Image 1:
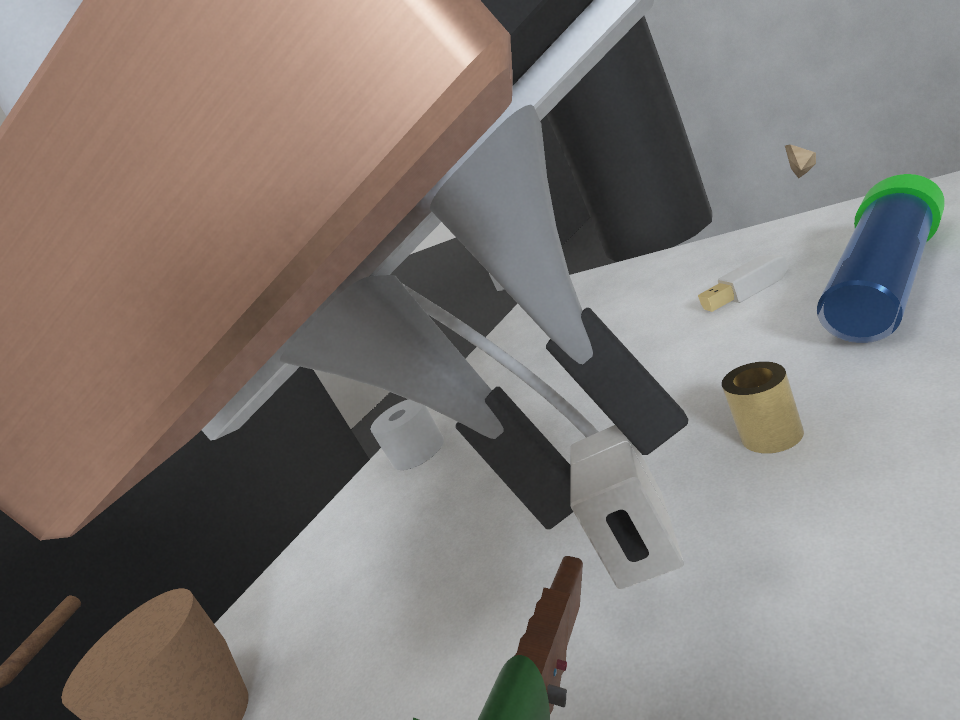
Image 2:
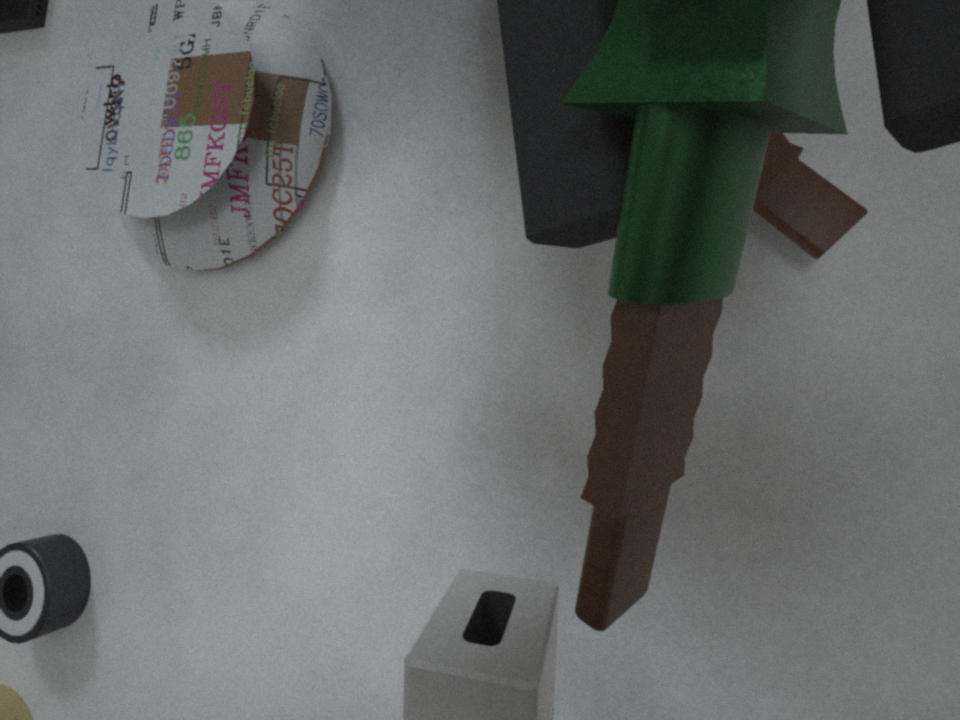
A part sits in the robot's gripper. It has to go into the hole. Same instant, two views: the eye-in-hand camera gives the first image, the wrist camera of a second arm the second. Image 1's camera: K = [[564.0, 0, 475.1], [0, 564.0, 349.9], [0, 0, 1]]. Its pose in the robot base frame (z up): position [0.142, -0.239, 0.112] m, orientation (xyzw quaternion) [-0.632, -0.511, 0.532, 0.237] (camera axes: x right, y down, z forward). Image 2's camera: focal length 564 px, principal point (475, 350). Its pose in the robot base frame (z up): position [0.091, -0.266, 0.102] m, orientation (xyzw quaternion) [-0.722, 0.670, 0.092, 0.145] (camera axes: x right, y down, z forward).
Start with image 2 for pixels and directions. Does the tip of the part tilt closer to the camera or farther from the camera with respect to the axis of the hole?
farther

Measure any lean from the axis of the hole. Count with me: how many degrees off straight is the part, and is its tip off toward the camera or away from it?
12 degrees, away from the camera.

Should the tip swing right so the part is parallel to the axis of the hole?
yes

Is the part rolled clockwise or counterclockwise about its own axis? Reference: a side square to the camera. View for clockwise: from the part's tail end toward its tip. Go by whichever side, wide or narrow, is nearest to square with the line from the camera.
clockwise

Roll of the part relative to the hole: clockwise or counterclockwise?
clockwise

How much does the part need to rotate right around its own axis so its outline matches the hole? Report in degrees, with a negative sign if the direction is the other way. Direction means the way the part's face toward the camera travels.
31

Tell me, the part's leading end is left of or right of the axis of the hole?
right

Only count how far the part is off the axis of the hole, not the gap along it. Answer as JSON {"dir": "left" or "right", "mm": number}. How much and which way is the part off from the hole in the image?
{"dir": "right", "mm": 11.7}

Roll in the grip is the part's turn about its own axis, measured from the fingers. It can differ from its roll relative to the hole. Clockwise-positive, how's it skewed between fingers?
+2°

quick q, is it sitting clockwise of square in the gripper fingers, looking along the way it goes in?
yes

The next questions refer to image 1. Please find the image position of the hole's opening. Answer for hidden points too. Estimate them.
(627, 536)

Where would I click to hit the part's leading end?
(571, 581)

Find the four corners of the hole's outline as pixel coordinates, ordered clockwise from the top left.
(603, 516), (624, 507), (651, 556), (630, 564)

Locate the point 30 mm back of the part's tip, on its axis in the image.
(522, 714)

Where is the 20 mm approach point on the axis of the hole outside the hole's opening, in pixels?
(642, 624)

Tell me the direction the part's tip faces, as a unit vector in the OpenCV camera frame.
[0.35, -0.13, 0.93]

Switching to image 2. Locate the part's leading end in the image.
(611, 602)

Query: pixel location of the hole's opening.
(490, 615)

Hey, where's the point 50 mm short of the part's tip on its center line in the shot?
(726, 30)

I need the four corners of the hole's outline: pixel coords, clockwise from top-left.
(483, 588), (517, 594), (499, 648), (459, 640)

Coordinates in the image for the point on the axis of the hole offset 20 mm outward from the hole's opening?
(497, 415)

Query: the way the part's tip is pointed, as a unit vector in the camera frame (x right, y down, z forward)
[-0.09, 0.95, 0.31]

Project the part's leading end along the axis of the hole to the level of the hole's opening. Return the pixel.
(610, 619)

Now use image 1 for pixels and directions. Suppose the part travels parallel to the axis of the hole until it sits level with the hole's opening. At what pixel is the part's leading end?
(571, 574)

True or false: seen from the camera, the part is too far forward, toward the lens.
False

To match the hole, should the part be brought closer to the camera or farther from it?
Closer
